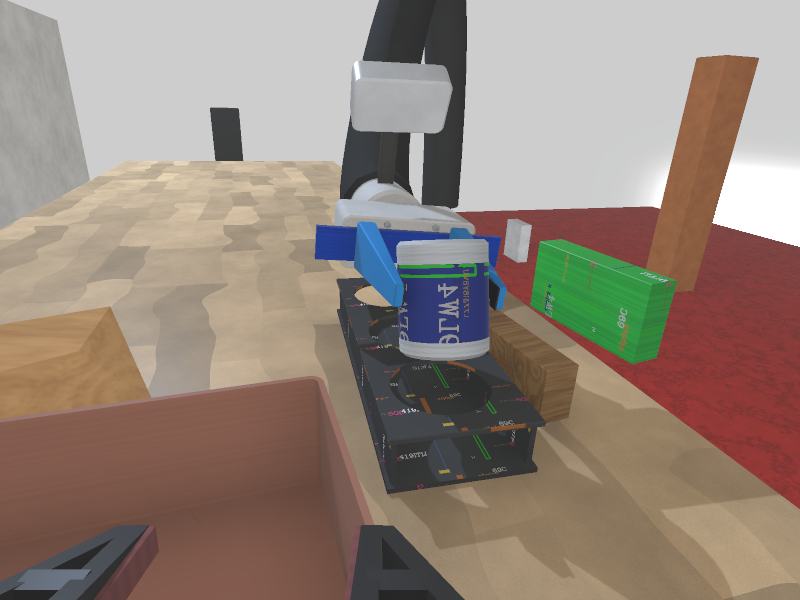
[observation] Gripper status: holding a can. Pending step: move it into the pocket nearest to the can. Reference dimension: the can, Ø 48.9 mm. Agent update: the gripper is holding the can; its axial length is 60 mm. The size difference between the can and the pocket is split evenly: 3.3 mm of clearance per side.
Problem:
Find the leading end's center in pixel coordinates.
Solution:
(444, 351)
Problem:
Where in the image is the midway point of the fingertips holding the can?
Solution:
(451, 298)
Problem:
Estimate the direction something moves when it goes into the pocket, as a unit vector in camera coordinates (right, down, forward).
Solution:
[-0.03, 0.92, 0.38]
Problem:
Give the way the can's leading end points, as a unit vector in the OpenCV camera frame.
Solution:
[0.03, 1.00, 0.10]
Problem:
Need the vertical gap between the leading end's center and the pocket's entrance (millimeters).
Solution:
16.3 mm
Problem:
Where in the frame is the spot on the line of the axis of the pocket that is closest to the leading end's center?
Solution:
(442, 358)
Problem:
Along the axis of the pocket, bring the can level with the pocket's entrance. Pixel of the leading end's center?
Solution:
(442, 377)
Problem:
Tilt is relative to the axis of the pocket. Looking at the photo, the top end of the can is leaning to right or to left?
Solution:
left
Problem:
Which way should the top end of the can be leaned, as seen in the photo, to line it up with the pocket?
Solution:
Right
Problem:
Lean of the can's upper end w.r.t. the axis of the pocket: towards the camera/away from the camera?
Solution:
away
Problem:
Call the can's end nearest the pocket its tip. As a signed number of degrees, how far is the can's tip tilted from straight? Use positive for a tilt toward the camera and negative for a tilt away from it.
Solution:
+16°
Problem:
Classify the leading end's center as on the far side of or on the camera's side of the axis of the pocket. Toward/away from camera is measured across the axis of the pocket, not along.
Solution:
far side
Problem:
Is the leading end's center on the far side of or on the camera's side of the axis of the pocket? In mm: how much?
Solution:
far side, 7.6 mm
